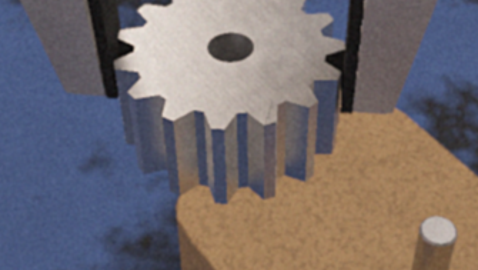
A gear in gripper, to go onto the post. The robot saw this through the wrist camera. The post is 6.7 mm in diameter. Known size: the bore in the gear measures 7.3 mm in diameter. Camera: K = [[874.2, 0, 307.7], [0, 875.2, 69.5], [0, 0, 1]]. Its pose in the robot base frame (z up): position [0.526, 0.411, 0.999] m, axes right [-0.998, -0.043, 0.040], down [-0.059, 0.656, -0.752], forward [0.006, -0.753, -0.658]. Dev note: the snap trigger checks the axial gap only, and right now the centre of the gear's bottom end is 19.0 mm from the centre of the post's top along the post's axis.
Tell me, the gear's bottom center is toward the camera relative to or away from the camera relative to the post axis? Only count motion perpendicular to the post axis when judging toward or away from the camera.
away
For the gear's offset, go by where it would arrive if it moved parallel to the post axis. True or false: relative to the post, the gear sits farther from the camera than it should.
True
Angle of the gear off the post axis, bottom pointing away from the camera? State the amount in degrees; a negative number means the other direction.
0
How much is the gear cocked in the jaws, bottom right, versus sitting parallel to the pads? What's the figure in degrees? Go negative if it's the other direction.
0
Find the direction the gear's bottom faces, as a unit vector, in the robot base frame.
[-0.01, 0.00, -1.00]
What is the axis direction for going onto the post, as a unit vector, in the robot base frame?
[0.00, 0.00, -1.00]
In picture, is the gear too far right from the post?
No
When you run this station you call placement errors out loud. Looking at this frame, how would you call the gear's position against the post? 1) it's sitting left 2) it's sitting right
1
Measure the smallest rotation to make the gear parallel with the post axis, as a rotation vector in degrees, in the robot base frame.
[0, 0, 0]
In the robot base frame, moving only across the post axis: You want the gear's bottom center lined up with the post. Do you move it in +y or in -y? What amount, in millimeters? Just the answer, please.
+y, 5 mm
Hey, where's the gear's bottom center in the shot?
[232, 121]
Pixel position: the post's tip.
[438, 229]
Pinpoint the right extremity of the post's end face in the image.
[455, 231]
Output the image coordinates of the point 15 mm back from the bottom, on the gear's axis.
[230, 52]
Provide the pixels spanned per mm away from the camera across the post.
4.5
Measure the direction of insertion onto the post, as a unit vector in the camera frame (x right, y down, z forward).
[-0.04, 0.75, 0.66]
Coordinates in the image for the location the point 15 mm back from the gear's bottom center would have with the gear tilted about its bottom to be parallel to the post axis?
[231, 52]
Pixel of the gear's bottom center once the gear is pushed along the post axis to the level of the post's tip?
[234, 196]
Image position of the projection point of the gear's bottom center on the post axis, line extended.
[454, 155]
